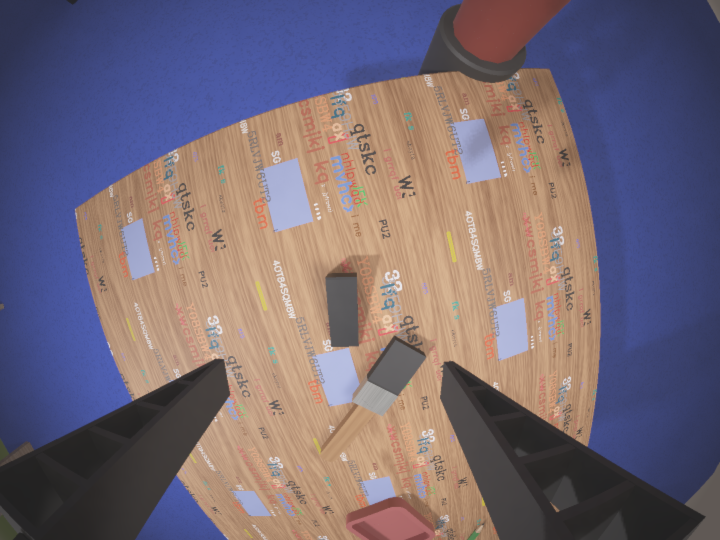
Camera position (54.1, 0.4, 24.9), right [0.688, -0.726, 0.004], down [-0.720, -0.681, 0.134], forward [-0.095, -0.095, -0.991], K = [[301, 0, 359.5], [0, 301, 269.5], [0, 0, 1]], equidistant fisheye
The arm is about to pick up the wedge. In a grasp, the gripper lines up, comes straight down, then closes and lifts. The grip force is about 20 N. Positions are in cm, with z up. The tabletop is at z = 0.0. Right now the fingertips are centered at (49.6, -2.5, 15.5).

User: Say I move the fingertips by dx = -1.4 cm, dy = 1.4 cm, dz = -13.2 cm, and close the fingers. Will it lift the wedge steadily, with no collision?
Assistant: No

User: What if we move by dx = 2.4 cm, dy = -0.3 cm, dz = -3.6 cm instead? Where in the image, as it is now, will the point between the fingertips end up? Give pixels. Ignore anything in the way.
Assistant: (377, 313)

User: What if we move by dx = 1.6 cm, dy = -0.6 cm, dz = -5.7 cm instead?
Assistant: (369, 317)

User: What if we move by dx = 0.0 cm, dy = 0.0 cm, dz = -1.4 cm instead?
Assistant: (334, 366)

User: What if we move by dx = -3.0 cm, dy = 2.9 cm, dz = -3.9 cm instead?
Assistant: (254, 345)

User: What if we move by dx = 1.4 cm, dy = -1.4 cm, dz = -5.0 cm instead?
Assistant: (378, 334)

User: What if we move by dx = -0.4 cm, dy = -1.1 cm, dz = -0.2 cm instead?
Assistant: (346, 405)

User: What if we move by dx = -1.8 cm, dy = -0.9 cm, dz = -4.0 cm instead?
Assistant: (328, 378)

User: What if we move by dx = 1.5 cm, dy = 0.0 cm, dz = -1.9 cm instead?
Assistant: (360, 336)
